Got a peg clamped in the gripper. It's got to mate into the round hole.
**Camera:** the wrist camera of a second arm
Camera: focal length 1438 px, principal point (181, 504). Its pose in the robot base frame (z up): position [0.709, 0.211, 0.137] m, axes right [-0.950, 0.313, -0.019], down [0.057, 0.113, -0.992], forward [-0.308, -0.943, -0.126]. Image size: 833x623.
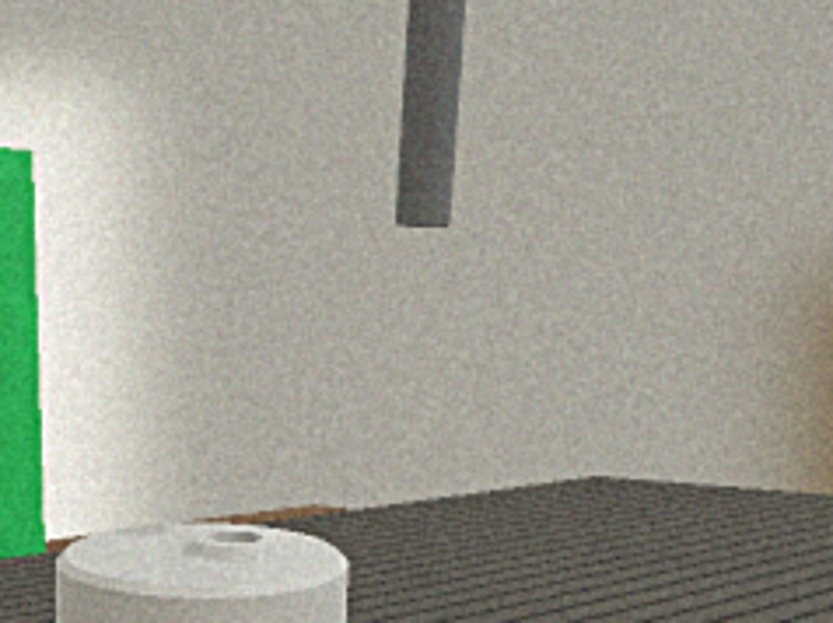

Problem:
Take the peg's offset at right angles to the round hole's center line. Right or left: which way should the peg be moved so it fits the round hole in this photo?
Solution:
left
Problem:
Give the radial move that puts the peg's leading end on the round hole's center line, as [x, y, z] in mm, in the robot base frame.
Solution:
[21.7, -16.5, 1.3]
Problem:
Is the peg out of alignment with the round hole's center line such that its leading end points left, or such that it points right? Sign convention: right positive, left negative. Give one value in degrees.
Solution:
-1
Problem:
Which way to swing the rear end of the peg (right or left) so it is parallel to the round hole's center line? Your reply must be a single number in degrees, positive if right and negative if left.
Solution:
-1
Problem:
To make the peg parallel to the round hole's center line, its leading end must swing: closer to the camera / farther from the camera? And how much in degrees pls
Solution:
Closer, 4°
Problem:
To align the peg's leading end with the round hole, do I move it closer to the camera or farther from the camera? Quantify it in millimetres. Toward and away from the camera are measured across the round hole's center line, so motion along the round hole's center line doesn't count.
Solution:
Unclear from this view: somewhere between 1.0 mm farther and 11.0 mm farther. I'd look again from closer, or from another side.
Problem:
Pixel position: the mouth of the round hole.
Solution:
(235, 537)
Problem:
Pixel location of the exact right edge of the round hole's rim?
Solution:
(263, 537)
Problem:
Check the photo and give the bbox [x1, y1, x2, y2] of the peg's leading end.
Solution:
[397, 223, 447, 227]
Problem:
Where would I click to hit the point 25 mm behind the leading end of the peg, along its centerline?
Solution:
(434, 42)
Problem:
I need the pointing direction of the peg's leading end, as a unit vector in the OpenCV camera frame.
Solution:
[-0.02, 0.96, 0.27]
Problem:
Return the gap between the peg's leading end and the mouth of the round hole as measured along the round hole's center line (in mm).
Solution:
47.8 mm
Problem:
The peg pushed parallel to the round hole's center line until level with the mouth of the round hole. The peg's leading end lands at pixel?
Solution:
(410, 551)
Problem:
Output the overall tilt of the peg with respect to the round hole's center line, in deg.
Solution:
5°
